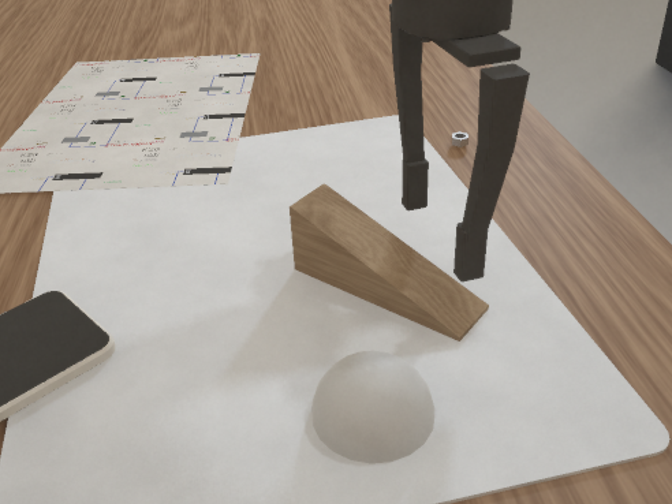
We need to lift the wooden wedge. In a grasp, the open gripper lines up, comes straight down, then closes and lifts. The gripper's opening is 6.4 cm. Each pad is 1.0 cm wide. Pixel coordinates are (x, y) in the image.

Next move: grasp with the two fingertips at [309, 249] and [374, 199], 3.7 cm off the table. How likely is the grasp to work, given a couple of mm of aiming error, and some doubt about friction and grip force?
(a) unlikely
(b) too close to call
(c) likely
b
